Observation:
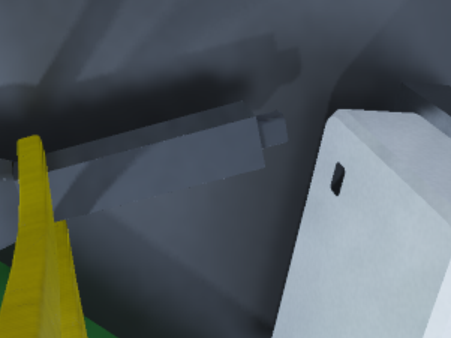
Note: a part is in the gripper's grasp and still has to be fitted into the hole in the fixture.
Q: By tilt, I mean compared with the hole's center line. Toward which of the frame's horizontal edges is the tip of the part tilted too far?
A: Toward the top edge
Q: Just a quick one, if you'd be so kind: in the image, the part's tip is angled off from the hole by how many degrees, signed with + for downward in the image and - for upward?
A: -19°
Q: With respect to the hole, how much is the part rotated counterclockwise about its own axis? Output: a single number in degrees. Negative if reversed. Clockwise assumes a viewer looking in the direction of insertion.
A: 0
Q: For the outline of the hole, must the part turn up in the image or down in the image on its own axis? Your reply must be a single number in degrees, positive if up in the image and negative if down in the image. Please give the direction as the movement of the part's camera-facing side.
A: 0
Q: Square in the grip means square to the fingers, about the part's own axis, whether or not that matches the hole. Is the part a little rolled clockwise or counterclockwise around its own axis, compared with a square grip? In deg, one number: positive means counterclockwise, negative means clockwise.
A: 0
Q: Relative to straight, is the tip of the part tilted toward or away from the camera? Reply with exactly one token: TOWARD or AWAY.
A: TOWARD
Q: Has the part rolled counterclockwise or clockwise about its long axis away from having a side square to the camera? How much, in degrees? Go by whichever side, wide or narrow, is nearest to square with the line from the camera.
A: 31° clockwise
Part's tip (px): x=283, y=125
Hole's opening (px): x=337, y=179
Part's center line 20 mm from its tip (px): x=162, y=157
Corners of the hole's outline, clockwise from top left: x=337, y=159, x=346, y=169, x=338, y=198, x=329, y=188
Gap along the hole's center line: 9 mm
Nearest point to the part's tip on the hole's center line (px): x=280, y=175
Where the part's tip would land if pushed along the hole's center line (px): x=340, y=129
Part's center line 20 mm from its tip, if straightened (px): x=159, y=118
